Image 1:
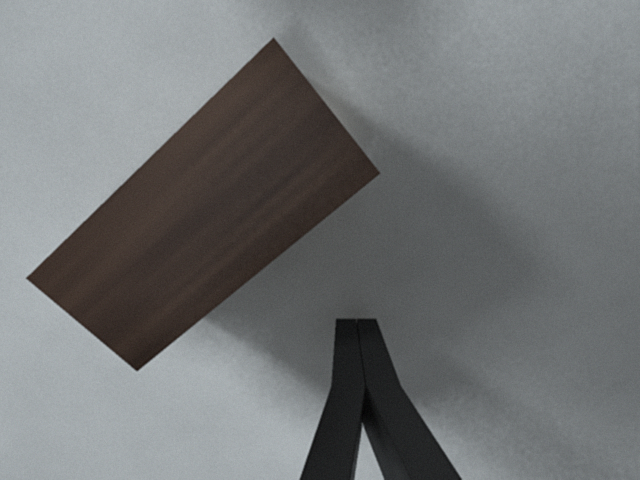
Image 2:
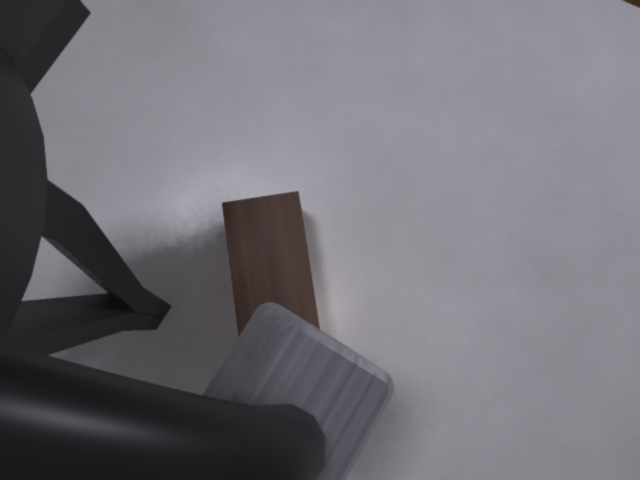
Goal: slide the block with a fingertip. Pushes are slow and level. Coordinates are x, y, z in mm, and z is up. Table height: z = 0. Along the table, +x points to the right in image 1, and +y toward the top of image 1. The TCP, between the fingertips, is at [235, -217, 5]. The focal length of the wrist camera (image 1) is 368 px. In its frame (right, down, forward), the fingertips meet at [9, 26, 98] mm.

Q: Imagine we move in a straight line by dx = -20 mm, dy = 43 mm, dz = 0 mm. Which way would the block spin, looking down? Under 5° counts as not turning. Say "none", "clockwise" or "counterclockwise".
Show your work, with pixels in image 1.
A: The push goes from [355, 338] to [274, 176].
In image 1, it goes mostly up.
The center of mass is at [216, 209]. Projected to the push's height, it's at [226, 201].
The push's line passes right of the center of mass.
Pushing up, right of the center of mass, turns it counterclockwise.
Answer: counterclockwise

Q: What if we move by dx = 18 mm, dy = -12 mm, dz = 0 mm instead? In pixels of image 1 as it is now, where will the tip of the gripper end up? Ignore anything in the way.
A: [416, 374]
